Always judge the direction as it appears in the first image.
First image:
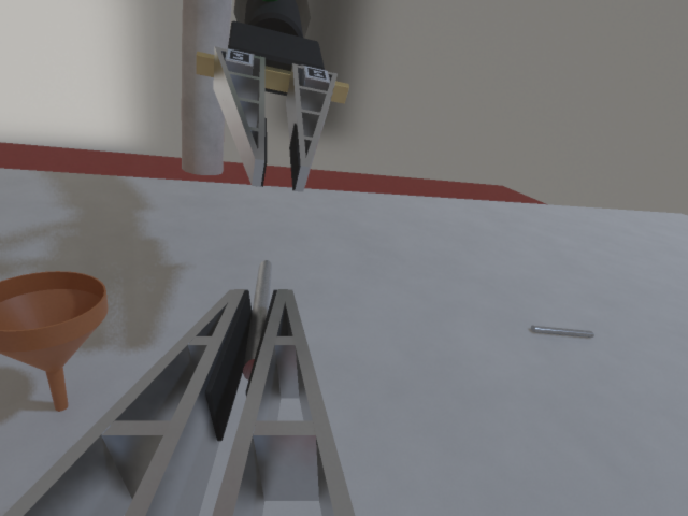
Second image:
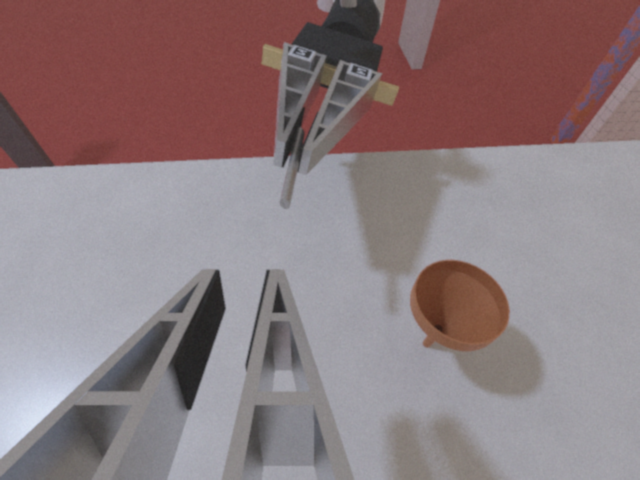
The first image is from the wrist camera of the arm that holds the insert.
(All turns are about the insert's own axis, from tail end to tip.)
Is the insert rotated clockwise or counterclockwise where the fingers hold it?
clockwise

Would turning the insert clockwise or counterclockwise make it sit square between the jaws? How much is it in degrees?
counterclockwise, 21°
